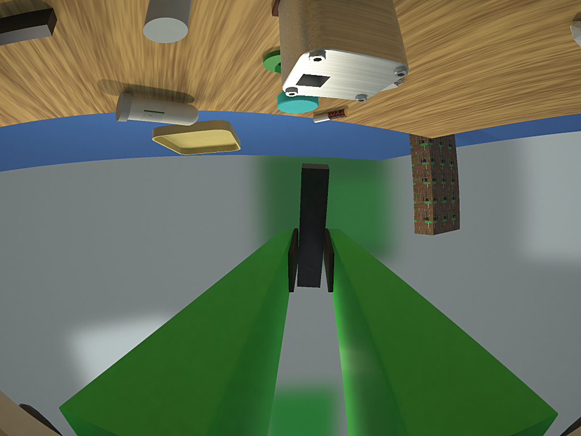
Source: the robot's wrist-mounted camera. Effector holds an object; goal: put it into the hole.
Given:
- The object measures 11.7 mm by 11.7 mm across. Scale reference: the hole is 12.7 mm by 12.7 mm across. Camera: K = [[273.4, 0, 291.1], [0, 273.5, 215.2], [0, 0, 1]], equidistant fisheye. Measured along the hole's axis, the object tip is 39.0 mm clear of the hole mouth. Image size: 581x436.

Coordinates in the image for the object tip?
[315, 166]
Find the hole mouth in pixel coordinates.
[312, 80]
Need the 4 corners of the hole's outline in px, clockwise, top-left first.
[303, 73], [330, 76], [320, 87], [294, 85]
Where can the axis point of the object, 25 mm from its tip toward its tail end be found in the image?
[312, 219]
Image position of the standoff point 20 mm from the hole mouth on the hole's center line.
[315, 122]
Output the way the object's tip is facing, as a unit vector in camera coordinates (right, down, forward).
[0.03, -0.93, -0.36]
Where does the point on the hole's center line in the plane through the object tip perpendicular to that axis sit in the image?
[318, 165]
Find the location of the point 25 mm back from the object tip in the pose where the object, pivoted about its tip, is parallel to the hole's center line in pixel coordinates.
[318, 223]
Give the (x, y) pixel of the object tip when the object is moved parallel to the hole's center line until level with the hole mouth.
[309, 83]
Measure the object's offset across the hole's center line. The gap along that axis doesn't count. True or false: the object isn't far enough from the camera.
False
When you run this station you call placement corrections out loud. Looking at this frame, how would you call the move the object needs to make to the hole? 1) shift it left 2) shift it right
2
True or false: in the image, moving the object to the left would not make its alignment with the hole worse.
False
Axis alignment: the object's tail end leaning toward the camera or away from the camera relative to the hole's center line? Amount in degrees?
17° away
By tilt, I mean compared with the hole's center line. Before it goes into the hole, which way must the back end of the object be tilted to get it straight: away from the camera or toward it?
The back end must be tilted 17° toward the camera.
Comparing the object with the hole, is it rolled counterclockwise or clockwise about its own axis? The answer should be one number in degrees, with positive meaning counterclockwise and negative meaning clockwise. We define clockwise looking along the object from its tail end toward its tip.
19
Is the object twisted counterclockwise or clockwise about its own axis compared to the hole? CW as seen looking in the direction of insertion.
counterclockwise
